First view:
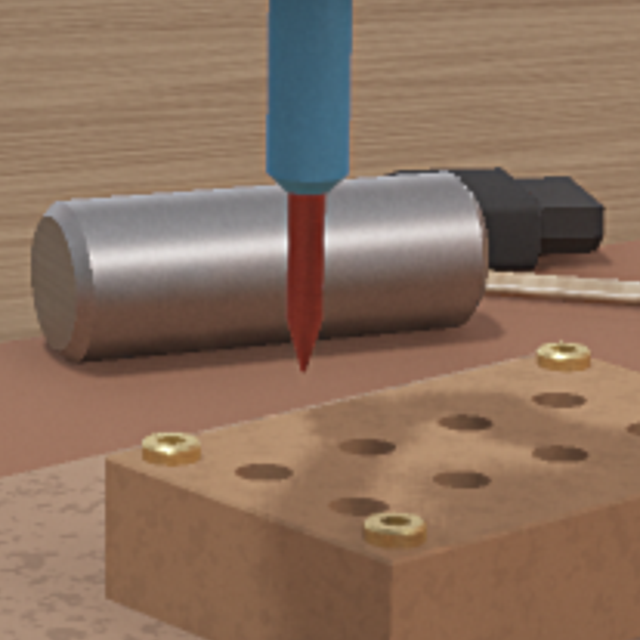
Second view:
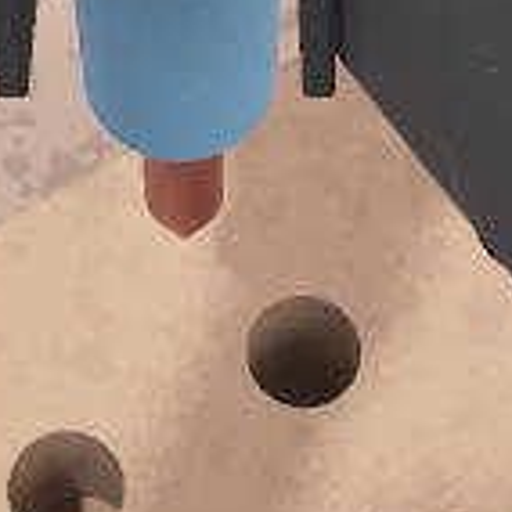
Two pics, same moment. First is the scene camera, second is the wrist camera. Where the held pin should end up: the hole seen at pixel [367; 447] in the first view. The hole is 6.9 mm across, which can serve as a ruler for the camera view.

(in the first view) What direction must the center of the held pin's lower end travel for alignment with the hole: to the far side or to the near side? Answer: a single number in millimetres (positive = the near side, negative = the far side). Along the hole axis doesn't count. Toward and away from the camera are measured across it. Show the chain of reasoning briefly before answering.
The first view: lower end at (303,371), hole at (367,447)
The second view: lower end at (185,233), hole at (303,351)
Let g be the gap along the axis, d the offset away from the first view's camera, and s the offset to the right in the first view
s ≈ -7.7 mm
In the first view it looks 8.7 mm out along the axis: 0.96 g + 0.29 d = 8.7
In the second view it looks 5.9 mm out along the axis: 0.3 g + 0.95 d - 0.1 s = 5.9
Solving: g = 8.2 mm, d = 2.8 mm
=> 2.8
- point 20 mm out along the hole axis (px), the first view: (371,282)
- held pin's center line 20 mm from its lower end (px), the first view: (306,205)
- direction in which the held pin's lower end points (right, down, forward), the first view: [-0.03, 0.93, 0.36]
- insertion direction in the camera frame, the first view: [-0.03, 0.93, 0.36]
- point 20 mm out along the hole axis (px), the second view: (314,237)
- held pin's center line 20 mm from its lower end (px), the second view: (180,100)
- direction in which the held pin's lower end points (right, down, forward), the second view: [0.01, 0.48, 0.88]
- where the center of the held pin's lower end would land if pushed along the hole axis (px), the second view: (187,280)
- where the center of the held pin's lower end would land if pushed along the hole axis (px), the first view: (302,438)
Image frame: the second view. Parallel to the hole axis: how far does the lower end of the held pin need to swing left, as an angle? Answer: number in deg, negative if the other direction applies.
0
